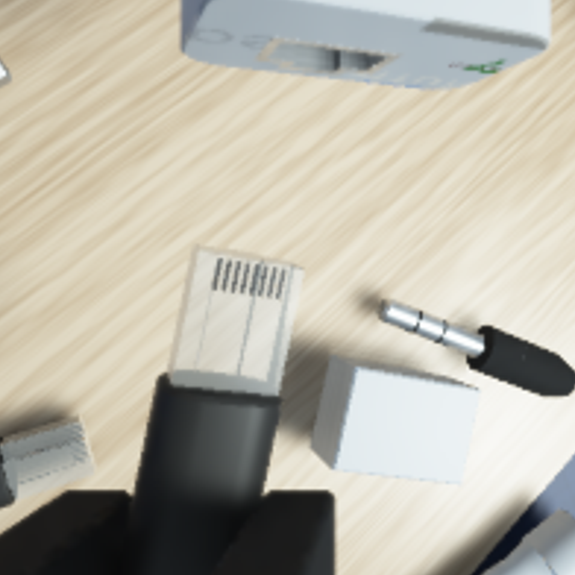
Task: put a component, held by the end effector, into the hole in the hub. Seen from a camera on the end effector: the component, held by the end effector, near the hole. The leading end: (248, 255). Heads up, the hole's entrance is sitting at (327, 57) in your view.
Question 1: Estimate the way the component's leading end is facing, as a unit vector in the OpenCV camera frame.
[0.21, -0.98, -0.02]
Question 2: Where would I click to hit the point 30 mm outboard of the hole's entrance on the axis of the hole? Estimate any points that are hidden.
(327, 324)
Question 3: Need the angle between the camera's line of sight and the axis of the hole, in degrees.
75°
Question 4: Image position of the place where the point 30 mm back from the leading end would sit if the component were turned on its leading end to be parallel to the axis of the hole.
(248, 520)
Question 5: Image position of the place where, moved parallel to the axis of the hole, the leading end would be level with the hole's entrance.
(248, 59)
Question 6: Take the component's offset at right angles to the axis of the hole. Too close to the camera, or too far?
Too far.
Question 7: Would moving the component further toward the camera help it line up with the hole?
Yes
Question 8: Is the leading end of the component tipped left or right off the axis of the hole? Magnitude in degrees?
right, 12°
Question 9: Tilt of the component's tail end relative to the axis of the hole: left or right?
left
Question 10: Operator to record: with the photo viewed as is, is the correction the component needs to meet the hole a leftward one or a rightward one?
Rightward
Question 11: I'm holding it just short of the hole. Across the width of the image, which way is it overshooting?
To the left.
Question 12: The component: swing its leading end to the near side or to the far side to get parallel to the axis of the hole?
far side
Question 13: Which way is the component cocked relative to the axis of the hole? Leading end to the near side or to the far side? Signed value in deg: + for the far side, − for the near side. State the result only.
-4
